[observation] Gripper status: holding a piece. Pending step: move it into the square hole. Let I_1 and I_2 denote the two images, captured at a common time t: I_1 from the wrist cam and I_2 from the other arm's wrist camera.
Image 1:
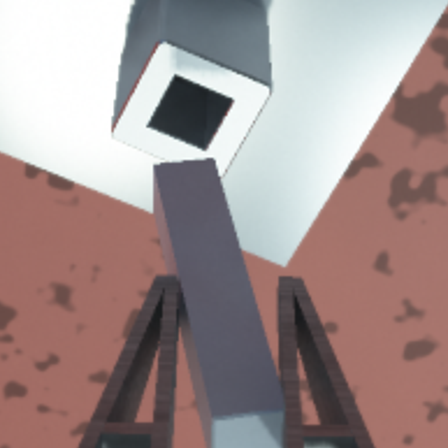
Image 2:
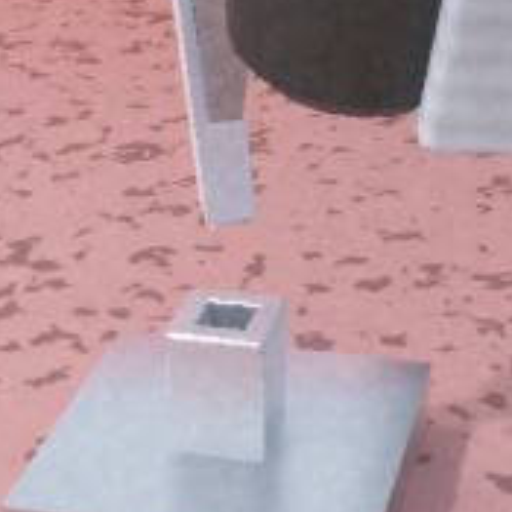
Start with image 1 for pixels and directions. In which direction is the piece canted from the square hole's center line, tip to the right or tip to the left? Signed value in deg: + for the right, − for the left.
-10.9

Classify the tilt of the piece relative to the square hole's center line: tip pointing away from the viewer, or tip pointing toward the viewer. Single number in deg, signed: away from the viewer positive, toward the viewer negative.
-6.6

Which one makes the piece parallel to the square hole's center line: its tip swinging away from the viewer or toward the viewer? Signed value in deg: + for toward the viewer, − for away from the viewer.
-6.6

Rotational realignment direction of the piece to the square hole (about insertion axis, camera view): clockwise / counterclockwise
clockwise

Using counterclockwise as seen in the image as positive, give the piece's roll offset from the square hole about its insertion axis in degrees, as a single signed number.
25.7
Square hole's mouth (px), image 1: (190, 113)
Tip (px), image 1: (183, 183)
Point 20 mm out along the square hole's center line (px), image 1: (187, 194)
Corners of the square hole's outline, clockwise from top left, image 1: (175, 75), (233, 100), (205, 150), (147, 125)
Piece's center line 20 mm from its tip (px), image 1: (212, 295)
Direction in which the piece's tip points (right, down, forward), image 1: [-0.18, -0.54, 0.82]
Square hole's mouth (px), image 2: (226, 314)
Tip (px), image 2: (227, 208)
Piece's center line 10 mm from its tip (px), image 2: (221, 154)
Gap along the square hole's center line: 1.84 cm
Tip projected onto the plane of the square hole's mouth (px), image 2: (229, 312)
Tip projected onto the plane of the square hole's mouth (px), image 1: (186, 109)

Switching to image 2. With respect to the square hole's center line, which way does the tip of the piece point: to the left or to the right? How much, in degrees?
5.0° right

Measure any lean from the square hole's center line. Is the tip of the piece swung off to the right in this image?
Yes.

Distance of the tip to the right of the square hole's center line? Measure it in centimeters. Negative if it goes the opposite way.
0.05
